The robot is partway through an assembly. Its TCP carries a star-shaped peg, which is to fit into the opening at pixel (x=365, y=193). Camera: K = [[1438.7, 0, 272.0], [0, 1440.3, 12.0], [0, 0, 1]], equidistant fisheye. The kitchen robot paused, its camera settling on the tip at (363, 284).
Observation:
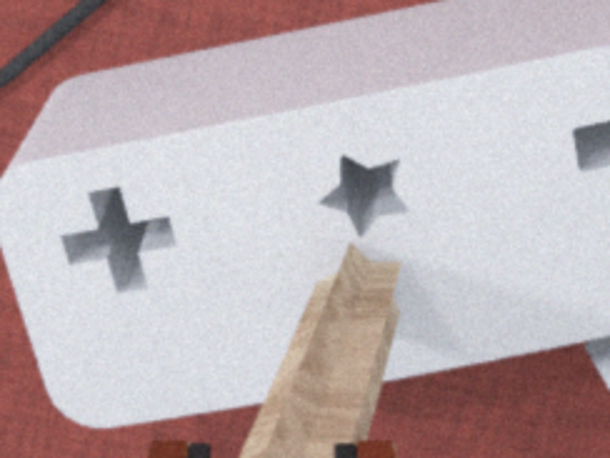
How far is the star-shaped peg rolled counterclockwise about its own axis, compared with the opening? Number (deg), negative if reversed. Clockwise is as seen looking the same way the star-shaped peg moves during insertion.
-13
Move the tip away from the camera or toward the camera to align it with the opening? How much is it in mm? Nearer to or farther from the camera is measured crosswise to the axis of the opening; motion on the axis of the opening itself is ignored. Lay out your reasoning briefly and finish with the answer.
Tip at (363, 284), opening at (365, 193)
Gap along the axis ≈ 1.2 mm
Pushed straight in, it lands at (363, 281)
Its miss has a component of 87.4 px away from the camera
Scale that way ≈ 5.82 px/mm
Offset = 87.4 / 5.82 = 15.0 mm
Answer: 15.0 mm toward
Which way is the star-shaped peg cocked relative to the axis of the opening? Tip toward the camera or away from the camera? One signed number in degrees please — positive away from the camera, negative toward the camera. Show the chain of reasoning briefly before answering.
If it were straight, the star-shaped peg would be seen about 26° from end-on
It's seen about 22° from end-on
Its back end leans 26 - 22 = 4° toward the camera, so its tip points away from the camera
Answer: 4
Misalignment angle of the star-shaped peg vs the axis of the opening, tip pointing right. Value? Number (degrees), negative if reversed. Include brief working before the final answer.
Tip at (363, 284)
50 mm back along its center line: (314, 424)
If it were straight, that would be at (369, 454)
The difference has a component of 53.6 px left
At about 7.93 px/mm, that's 53.6 / 7.93 = 6.8 mm
Its back end leans asin(6.8 / 50) = 8° that way, so its tip points right
Answer: 8
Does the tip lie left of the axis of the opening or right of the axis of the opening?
Left
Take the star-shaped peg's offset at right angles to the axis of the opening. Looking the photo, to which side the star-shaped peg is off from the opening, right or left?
Left
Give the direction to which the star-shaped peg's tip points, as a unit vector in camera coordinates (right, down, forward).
[0.18, -0.18, 0.97]
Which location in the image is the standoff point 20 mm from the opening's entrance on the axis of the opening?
(368, 246)
